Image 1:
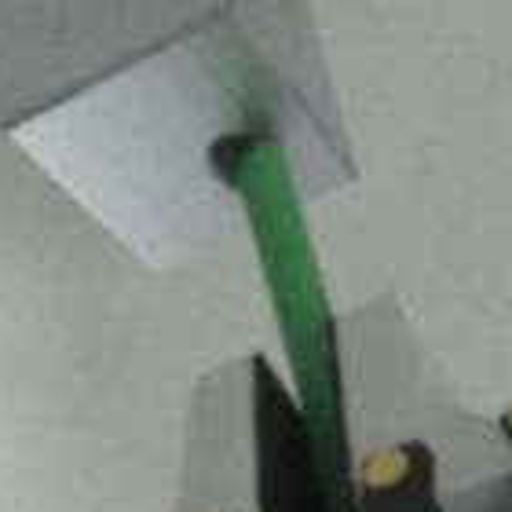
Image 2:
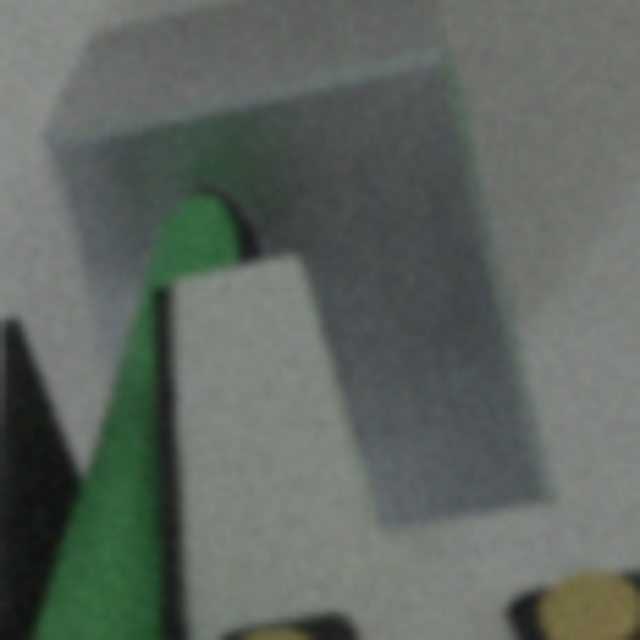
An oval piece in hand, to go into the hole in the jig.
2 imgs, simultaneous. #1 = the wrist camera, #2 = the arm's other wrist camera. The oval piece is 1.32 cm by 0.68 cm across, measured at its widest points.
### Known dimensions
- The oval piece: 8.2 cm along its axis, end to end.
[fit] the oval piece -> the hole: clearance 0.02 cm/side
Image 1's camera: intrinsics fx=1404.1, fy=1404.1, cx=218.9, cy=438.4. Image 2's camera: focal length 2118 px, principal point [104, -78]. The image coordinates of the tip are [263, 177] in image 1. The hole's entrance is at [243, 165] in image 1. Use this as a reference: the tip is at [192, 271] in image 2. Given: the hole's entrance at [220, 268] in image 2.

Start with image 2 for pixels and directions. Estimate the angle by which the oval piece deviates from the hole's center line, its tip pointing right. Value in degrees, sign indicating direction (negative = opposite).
1
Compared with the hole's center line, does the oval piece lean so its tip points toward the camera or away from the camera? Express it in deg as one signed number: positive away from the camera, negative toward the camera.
0
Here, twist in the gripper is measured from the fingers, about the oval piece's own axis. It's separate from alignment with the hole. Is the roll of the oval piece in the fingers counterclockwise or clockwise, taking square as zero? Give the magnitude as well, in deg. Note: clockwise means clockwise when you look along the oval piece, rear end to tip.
24° clockwise
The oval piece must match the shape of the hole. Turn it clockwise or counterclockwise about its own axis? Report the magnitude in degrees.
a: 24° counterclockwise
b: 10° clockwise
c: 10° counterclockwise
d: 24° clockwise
a
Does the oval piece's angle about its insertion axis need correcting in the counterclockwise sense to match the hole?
Yes.
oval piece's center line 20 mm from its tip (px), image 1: [298, 297]
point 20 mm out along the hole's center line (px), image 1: [274, 285]
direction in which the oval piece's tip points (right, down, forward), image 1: [-0.20, -0.85, 0.49]
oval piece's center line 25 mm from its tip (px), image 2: [162, 393]
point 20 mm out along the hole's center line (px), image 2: [206, 360]
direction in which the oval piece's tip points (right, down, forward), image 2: [0.12, -0.18, 0.98]
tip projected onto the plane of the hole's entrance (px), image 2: [194, 261]
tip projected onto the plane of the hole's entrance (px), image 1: [260, 163]
